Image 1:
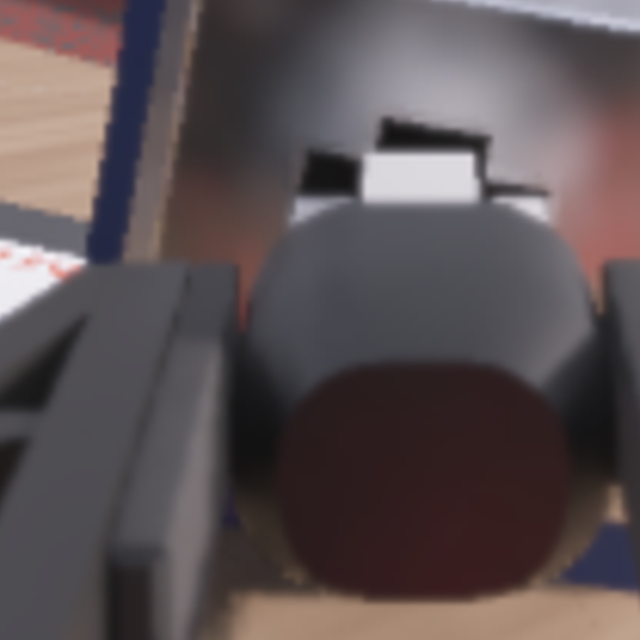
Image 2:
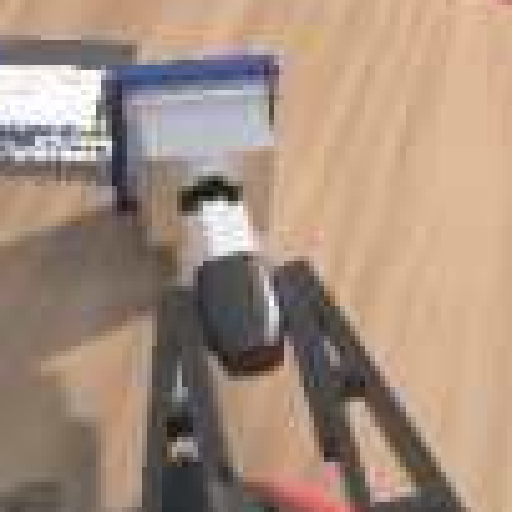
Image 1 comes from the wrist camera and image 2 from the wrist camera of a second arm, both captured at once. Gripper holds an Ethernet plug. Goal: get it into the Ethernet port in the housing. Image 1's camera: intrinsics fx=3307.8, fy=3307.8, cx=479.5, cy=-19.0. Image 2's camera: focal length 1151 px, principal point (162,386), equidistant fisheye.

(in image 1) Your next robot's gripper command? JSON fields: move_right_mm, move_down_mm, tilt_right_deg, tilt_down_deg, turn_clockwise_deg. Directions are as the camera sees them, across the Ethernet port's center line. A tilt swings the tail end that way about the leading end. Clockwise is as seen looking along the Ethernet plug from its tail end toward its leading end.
{"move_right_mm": -0.2, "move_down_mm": 0.0, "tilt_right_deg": 0, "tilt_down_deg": 0, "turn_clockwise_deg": 10}
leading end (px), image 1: (420,267)
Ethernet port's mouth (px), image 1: (416,239)
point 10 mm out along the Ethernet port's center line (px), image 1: (416,285)
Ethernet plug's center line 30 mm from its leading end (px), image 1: (422,437)
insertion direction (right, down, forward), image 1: [-0.02, -0.13, 0.99]
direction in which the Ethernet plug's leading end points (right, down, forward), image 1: [-0.02, -0.13, 0.99]
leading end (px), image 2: (216,219)
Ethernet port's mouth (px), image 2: (210,197)
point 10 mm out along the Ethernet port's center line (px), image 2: (219,232)
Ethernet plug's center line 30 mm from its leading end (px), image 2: (246,335)
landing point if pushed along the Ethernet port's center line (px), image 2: (211,197)
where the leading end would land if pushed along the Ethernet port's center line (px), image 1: (419,239)
